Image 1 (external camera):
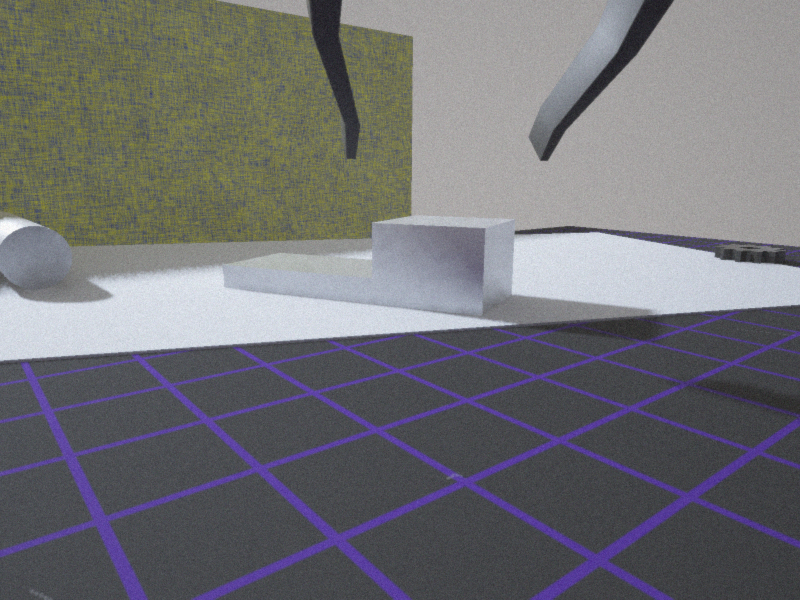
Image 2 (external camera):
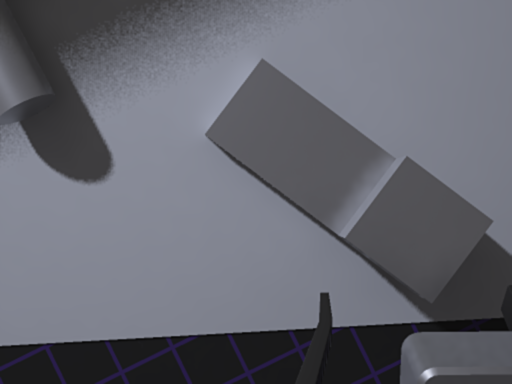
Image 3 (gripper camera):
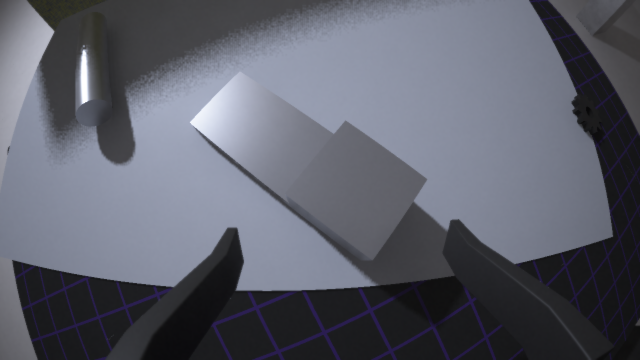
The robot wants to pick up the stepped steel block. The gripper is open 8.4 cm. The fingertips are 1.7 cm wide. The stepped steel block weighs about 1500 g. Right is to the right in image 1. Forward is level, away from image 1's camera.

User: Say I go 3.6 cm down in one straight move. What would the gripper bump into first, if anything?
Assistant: Nothing
